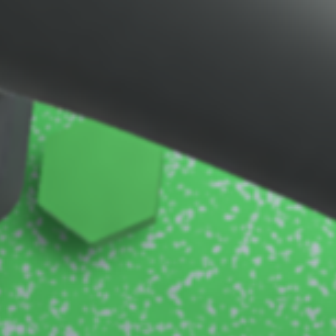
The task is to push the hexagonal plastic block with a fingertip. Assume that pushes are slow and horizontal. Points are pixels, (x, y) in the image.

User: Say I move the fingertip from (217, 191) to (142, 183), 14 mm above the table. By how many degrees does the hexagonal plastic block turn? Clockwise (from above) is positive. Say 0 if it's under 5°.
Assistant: 0
